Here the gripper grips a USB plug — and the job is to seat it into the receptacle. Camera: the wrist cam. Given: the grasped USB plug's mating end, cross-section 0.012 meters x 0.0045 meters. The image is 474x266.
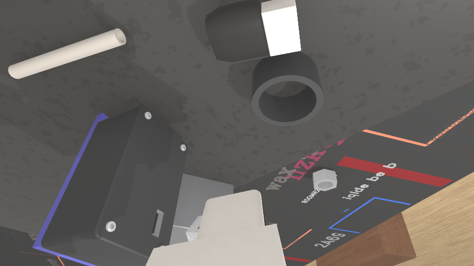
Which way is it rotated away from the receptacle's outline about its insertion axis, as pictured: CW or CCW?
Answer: CW
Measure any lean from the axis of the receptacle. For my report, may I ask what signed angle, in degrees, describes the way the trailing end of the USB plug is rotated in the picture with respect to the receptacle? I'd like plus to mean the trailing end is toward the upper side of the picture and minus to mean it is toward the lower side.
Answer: -8°
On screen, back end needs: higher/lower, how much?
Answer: Higher, 8°
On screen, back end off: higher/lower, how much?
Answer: Lower, 8°
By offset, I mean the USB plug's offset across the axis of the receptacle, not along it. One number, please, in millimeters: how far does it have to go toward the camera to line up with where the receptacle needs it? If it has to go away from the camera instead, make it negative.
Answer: -4.5 mm
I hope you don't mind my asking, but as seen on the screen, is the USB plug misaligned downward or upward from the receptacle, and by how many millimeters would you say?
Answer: Downward, 4.9 mm
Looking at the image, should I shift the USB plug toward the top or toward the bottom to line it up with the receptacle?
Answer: Shift it toward the top of the image.
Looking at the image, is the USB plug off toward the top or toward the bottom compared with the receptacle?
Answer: It's off toward the bottom of the image.
